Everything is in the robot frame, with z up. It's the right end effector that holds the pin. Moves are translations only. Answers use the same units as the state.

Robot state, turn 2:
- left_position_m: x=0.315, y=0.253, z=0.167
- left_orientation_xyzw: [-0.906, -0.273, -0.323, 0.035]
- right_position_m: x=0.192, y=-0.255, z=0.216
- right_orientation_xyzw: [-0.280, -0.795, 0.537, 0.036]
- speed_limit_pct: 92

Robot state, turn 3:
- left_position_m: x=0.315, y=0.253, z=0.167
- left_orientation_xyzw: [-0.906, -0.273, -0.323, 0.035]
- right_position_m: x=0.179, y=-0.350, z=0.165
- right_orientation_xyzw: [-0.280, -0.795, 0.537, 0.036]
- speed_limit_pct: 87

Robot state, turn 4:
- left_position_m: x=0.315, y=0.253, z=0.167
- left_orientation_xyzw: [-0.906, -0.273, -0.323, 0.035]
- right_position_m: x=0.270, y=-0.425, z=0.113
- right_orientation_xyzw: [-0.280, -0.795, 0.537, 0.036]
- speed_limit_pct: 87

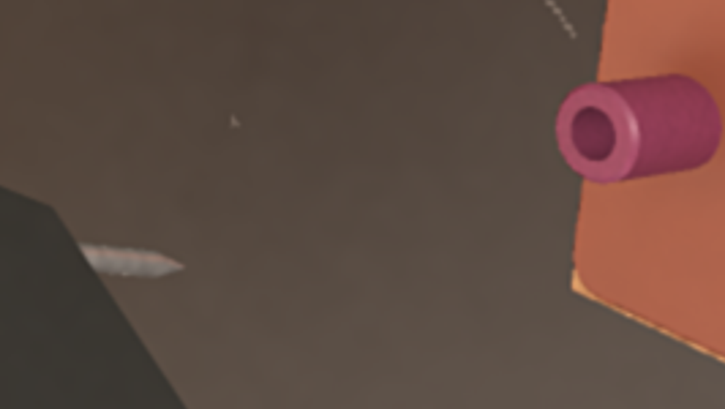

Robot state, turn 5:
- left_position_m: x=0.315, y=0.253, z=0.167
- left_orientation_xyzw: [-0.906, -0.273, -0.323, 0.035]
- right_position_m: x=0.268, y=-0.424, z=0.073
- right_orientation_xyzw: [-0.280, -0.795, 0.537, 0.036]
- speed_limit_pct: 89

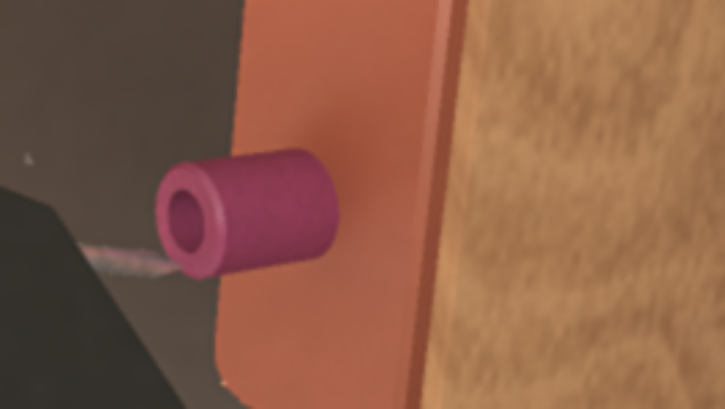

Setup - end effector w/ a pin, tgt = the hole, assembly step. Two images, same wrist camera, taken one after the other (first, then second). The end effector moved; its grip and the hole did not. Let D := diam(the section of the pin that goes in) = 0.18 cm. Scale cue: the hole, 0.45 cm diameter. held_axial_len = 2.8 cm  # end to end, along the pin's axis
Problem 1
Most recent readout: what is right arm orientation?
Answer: [-0.280, -0.795, 0.537, 0.036]
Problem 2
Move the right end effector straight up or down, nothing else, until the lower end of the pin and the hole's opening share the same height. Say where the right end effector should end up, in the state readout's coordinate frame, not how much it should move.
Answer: x=0.268, y=-0.424, z=0.073
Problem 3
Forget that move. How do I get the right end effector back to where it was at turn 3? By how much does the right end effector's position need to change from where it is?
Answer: x=-0.089, y=0.074, z=0.092
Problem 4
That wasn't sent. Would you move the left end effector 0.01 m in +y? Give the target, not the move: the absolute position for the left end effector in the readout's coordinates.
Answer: x=0.315, y=0.263, z=0.167
